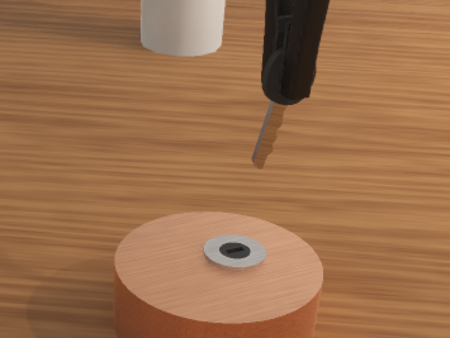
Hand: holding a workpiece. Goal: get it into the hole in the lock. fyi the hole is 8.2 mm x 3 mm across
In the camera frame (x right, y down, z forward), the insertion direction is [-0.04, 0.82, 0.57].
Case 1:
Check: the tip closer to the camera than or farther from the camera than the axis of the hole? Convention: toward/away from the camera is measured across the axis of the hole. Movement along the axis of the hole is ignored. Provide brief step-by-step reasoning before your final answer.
Tip at (258, 167), hole at (234, 250)
Gap along the axis ≈ 38.9 mm
Pushed straight in, it lands at (249, 246)
Its miss has a component of 5.1 px farther from the camera
Scale that way ≈ 1.16 px/mm
Offset = 5.1 / 1.16 = 4.4 mm
Answer: farther
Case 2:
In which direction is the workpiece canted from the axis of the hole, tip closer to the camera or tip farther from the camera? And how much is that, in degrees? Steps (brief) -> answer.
If it were straight, the workpiece would be seen about 64° from end-on
It's seen about 77° from end-on
Its back end leans 77 - 64 = 13° farther from the camera, so its tip points closer to the camera
Answer: closer, 13°
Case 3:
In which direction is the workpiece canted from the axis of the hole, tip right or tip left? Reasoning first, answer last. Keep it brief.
Tip at (258, 167)
20 mm back along its center line: (273, 122)
If it were straight, that would be at (263, 123)
The difference has a component of 10.0 px right
At about 2.45 px/mm, that's 10.0 / 2.45 = 4.1 mm
Its back end leans asin(4.1 / 20) = 12° that way, so its tip points left
Answer: left
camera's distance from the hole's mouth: 41.1 cm
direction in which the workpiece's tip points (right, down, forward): [-0.27, 0.88, 0.39]
